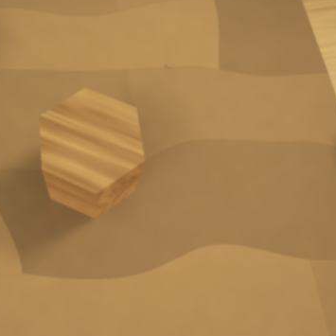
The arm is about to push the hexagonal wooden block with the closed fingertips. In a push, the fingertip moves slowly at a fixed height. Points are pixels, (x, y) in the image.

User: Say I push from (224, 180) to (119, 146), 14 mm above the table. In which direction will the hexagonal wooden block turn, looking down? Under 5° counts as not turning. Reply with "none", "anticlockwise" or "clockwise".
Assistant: anticlockwise
